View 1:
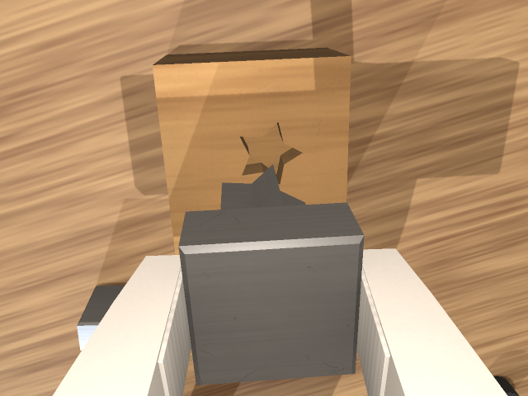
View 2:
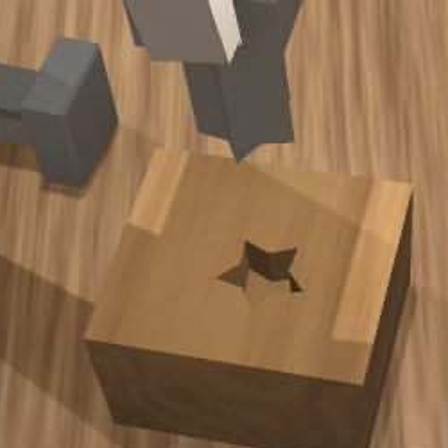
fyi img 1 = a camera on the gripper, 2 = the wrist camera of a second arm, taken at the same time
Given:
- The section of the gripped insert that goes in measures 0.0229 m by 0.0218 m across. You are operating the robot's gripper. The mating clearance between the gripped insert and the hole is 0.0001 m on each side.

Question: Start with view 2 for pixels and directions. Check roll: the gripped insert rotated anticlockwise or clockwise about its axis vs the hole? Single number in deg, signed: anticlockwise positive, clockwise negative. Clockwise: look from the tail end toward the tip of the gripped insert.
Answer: 0
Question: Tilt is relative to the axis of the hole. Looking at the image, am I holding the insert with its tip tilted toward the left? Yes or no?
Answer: No
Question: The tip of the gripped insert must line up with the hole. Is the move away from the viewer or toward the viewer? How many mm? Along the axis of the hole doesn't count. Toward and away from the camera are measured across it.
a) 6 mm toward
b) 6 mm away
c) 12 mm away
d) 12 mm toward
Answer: a
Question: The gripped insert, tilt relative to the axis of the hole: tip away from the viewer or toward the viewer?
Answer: toward
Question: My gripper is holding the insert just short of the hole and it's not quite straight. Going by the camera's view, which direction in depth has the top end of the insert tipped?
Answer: Away from the camera
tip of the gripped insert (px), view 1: [260, 204]
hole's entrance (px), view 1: [268, 154]
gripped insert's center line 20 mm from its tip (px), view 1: [265, 242]
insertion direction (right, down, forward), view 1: [-0.08, -0.37, 0.93]
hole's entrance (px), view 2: [262, 273]
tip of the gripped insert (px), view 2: [250, 125]
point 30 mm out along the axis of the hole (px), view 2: [251, 191]
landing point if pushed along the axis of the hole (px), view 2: [266, 254]
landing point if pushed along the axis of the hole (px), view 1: [251, 156]
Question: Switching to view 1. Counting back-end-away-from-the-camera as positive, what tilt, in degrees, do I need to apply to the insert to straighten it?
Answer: -3 degrees
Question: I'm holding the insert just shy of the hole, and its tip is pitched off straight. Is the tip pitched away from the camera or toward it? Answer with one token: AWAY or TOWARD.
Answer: TOWARD
